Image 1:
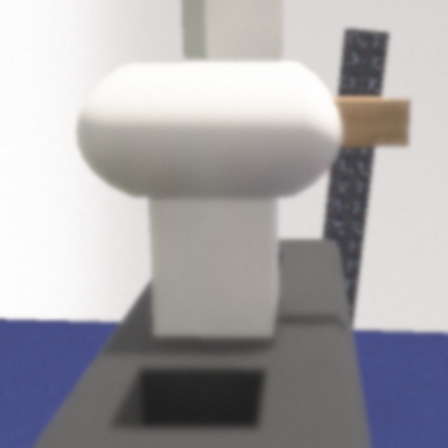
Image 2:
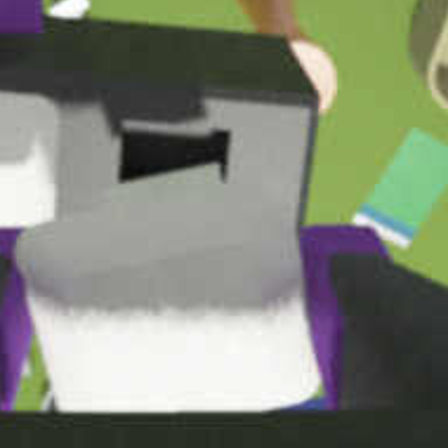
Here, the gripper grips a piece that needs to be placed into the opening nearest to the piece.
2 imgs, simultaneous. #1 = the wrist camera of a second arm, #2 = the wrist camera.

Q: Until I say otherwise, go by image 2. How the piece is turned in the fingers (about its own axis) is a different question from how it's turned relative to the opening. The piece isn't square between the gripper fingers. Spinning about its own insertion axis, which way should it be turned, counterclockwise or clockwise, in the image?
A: clockwise

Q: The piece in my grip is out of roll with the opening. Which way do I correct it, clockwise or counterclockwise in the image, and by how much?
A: Clockwise, by 17.4°.

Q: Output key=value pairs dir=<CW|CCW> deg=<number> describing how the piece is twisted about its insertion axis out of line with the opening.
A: dir=CCW deg=17.4
